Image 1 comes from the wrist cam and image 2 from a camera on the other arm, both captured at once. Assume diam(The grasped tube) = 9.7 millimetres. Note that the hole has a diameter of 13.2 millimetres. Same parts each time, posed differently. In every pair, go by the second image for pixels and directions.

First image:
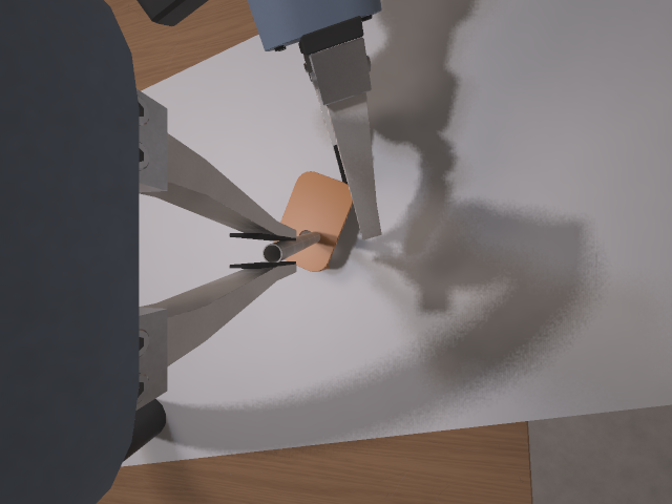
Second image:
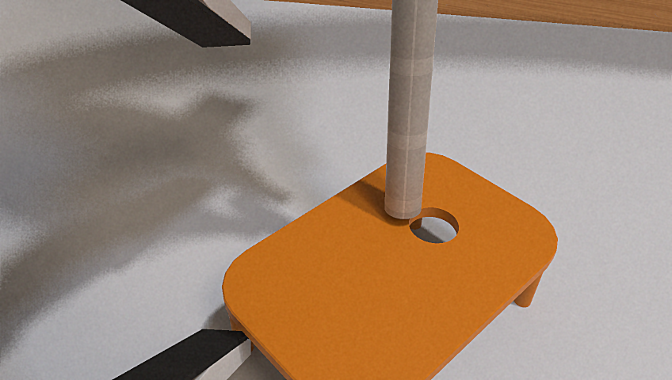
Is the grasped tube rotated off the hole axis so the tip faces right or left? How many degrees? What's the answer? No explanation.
Right, 3°
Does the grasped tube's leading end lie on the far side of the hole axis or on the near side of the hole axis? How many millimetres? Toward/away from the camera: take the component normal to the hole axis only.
Far side, 1.9 mm
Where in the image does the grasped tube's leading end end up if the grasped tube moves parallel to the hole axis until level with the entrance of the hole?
[402, 214]

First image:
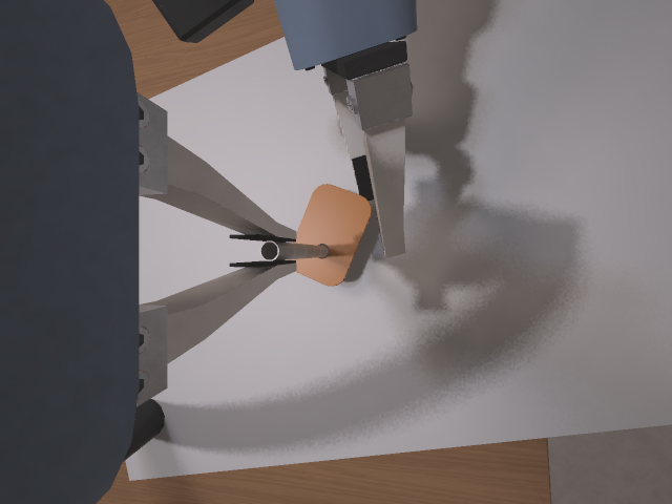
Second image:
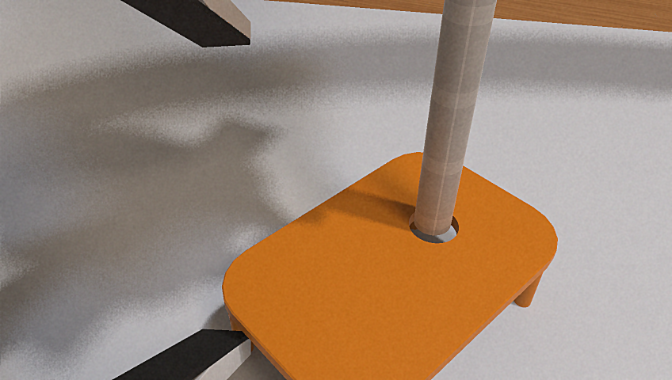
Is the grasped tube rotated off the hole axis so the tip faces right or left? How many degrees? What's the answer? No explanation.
0°
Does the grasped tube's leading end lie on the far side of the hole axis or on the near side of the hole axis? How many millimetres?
Far side, 0.3 mm
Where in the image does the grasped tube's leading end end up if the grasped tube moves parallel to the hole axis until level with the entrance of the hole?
[432, 223]
